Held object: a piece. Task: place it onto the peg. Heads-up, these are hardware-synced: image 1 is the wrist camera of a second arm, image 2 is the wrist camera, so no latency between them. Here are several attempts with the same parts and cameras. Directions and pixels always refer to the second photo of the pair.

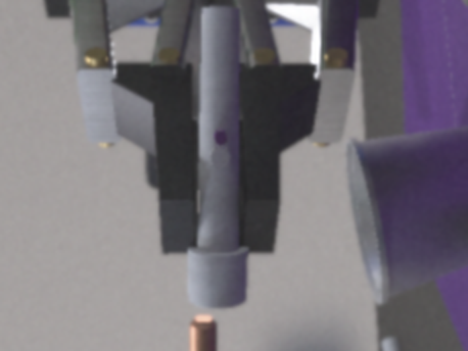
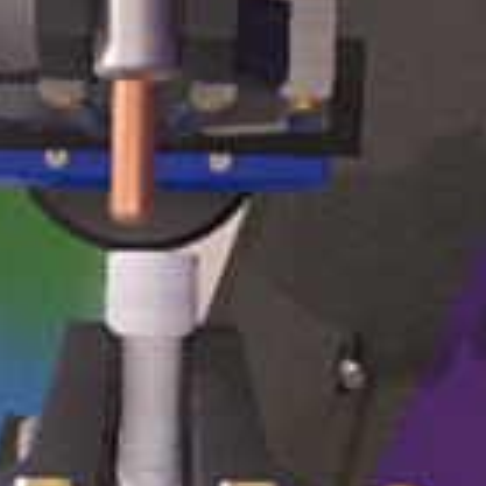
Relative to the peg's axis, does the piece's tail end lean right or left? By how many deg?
0°
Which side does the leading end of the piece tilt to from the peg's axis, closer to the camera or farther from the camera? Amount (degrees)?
3° farther
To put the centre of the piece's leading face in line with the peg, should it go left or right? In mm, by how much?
2.8 mm left
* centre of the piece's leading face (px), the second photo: (153, 254)
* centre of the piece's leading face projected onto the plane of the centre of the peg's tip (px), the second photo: (154, 223)
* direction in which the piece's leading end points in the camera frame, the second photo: [0.02, -1.00, -0.03]

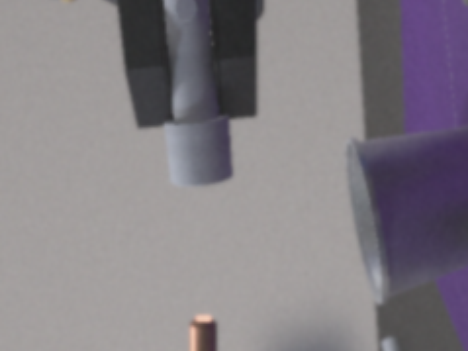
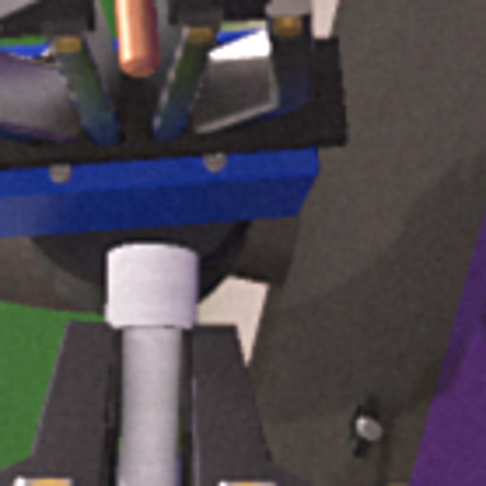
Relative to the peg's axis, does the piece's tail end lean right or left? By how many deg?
5° left
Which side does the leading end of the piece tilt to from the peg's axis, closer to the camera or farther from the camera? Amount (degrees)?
0°
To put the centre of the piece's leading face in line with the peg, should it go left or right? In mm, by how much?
0.2 mm right
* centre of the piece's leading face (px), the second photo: (153, 254)
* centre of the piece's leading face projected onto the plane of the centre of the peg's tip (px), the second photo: (138, 62)
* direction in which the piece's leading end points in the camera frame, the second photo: [0.02, -0.99, 0.13]

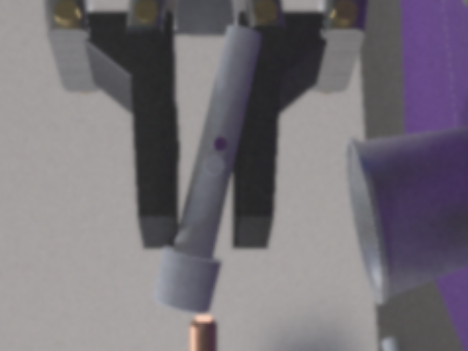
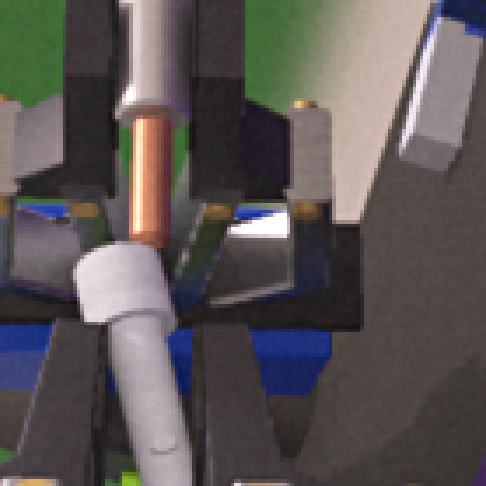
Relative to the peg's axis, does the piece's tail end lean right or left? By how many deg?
14° right
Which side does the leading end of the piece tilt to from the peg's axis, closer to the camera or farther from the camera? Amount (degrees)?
11° farther
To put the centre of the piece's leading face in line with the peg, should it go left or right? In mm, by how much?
4.5 mm right
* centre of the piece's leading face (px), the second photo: (116, 265)
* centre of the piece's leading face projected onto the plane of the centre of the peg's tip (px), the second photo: (117, 244)
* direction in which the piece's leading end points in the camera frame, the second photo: [-0.22, -0.88, 0.43]

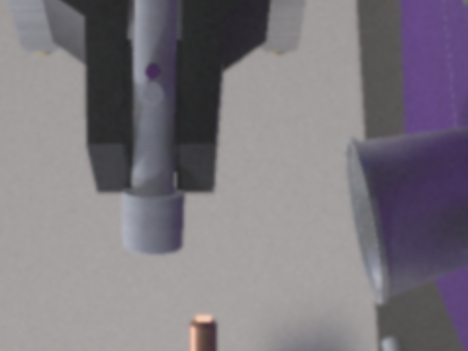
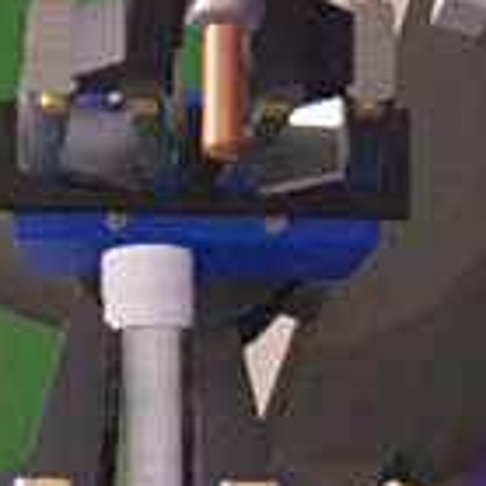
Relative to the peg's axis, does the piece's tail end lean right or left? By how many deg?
3° right
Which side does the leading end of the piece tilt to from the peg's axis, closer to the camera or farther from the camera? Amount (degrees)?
0°
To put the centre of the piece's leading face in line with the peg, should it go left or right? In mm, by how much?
9.8 mm right
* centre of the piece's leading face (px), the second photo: (147, 254)
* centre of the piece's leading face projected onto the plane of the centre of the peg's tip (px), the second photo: (149, 149)
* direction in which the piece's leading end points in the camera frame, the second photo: [-0.03, -0.99, 0.13]

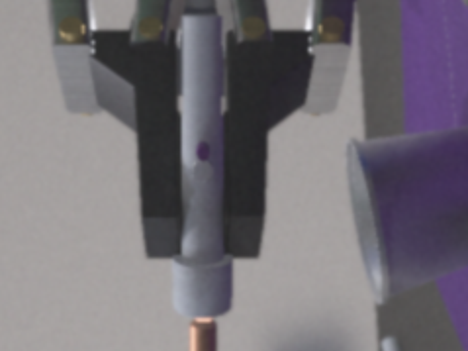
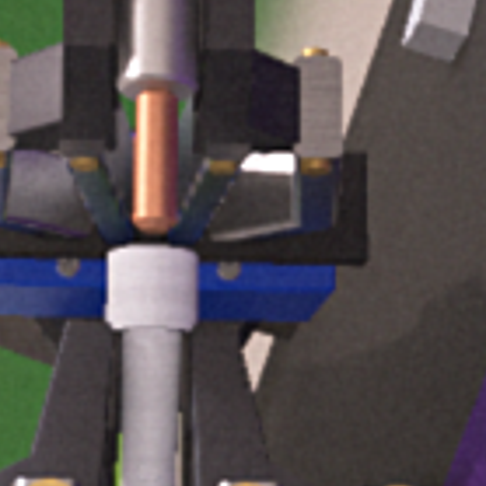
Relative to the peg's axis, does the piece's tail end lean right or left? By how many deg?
0°
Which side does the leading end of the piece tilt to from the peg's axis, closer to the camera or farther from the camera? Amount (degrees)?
3° closer
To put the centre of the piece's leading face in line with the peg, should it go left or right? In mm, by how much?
0.1 mm right
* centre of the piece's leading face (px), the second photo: (153, 254)
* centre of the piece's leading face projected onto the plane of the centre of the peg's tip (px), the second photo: (153, 231)
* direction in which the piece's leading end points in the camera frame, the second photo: [0.02, -1.00, 0.09]
